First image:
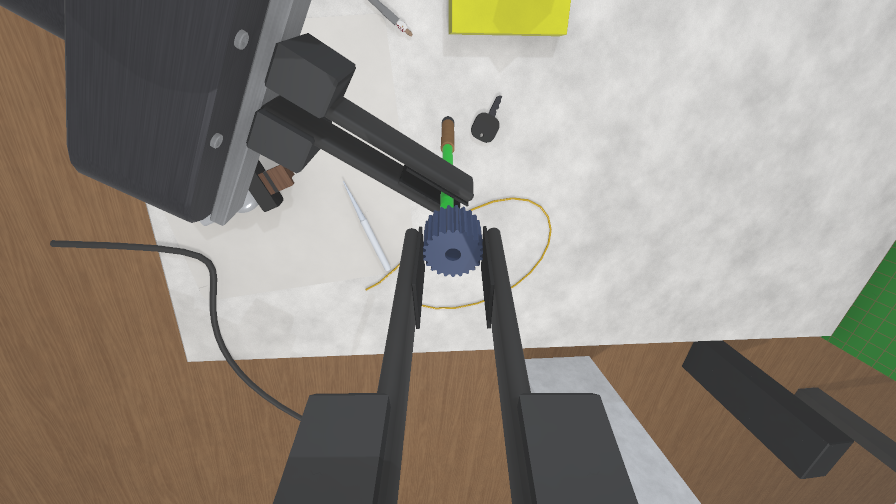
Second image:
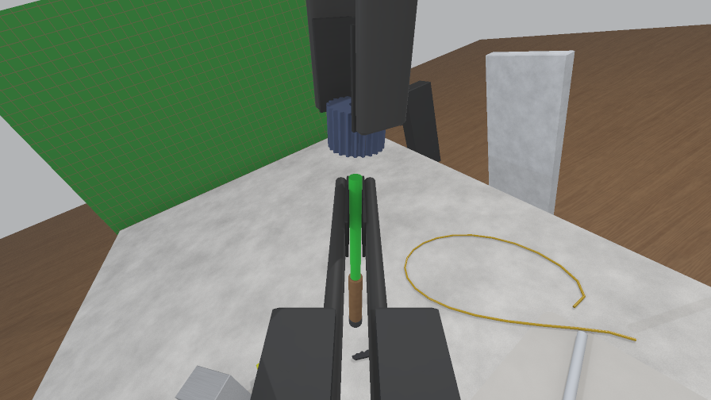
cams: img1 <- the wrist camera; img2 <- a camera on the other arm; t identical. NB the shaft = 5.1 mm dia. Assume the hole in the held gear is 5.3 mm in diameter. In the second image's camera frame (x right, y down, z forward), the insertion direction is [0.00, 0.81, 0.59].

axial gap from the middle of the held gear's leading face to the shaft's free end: 11.7 mm
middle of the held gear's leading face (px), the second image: (356,145)
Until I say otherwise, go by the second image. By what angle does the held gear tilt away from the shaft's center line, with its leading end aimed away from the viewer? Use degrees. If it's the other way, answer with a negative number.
-1
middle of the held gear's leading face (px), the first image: (452,228)
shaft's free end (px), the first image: (446,207)
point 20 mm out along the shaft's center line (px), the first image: (446,238)
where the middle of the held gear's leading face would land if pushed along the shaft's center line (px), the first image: (452,211)
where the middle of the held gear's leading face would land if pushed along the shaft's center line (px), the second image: (356,173)
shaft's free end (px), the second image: (355,177)
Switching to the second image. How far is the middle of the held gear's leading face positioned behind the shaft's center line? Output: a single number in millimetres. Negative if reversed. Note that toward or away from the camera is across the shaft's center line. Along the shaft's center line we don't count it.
2.8
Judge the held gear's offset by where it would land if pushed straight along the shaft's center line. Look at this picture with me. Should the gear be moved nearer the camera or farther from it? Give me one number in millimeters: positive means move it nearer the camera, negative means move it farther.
+2.8 mm
